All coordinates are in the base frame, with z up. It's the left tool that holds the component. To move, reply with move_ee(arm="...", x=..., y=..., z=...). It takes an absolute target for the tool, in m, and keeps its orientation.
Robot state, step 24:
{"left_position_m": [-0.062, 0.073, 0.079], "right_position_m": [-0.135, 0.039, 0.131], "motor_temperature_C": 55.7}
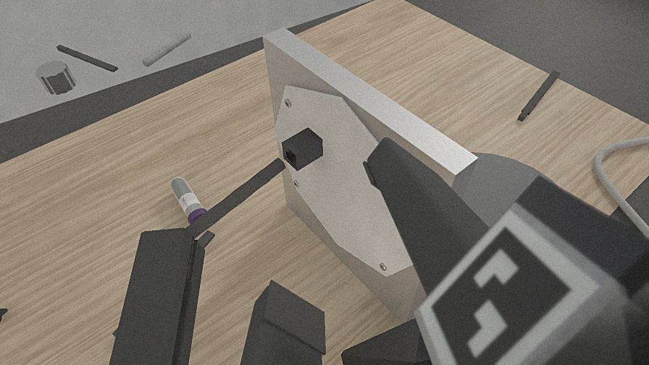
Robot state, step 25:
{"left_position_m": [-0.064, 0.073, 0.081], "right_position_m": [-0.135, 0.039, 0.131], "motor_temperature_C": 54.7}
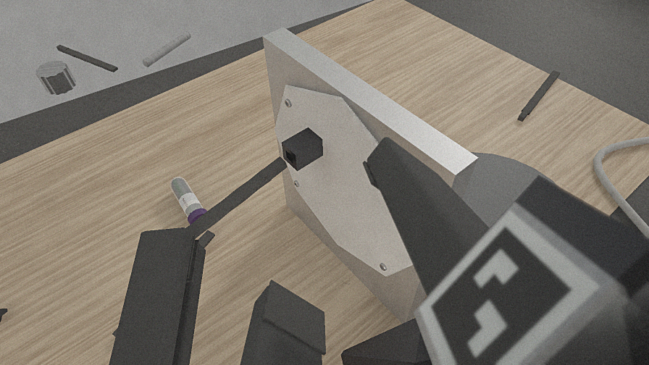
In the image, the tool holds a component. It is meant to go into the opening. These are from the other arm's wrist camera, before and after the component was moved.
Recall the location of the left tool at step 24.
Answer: [-0.062, 0.073, 0.079]

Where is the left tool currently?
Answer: [-0.064, 0.073, 0.081]
